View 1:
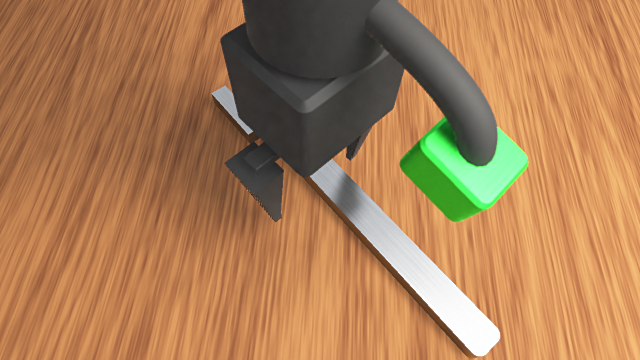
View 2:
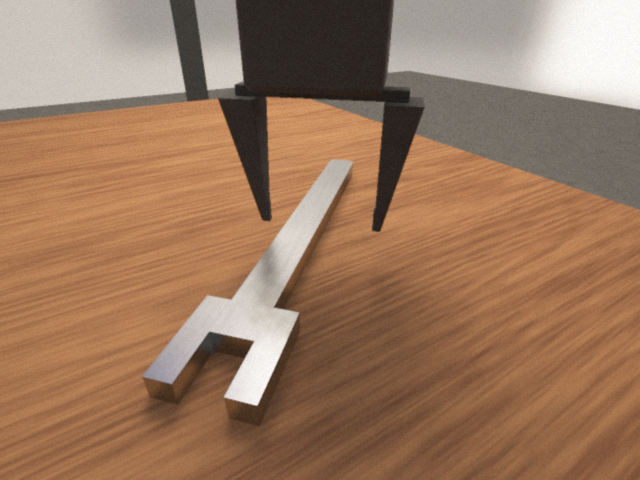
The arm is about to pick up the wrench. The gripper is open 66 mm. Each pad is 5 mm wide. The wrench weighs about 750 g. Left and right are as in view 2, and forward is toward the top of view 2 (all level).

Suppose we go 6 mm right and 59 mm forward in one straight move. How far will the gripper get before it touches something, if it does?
All the way
